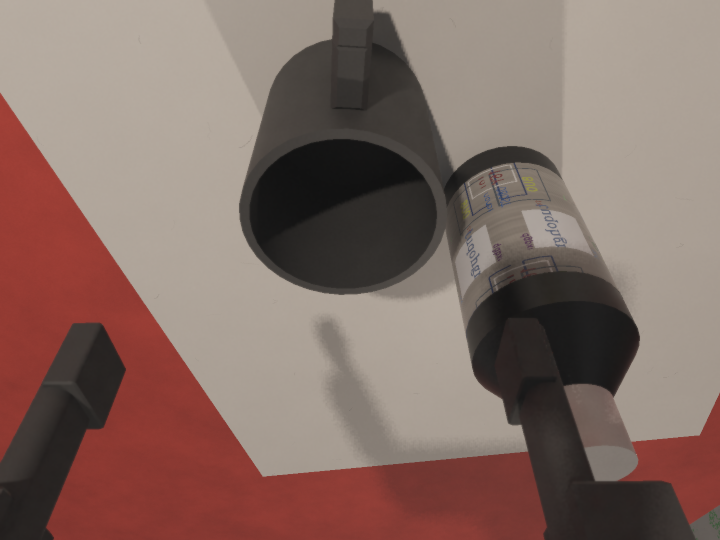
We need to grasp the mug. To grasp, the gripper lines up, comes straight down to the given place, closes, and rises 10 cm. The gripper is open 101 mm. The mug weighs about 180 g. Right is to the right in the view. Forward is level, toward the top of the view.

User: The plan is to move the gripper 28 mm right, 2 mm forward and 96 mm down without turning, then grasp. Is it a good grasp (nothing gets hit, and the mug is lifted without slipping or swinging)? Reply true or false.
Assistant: false
